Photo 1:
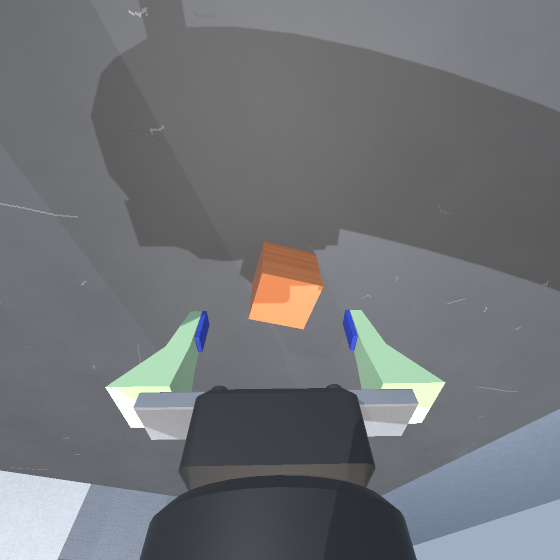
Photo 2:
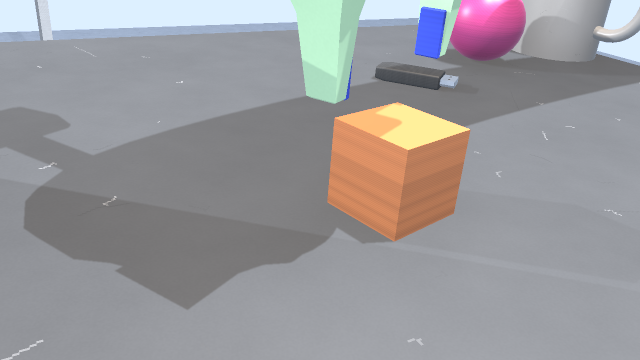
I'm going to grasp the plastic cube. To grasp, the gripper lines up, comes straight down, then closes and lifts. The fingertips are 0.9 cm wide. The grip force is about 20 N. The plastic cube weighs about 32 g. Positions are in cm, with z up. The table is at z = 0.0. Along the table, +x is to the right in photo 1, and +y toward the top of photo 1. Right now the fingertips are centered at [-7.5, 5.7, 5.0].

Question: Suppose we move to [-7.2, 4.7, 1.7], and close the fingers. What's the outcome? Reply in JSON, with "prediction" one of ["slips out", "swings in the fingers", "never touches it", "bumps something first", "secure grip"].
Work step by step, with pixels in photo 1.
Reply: Open fingertips: [226, 291] and [336, 290]
Their height above the table: 1.7 cm
Way in: clear.
The fingers overlap it by 1.5 cm from their tips.
Width at the pads: 3.5 cm
Once gripped, the pads press on it about 15° from head-on.
Weight: about 32 g
Center of mass: [283, 285], 0.4 cm horizontally from the middle of where it's gripped
The pads can hold that.
Answer: {"prediction": "secure grip"}
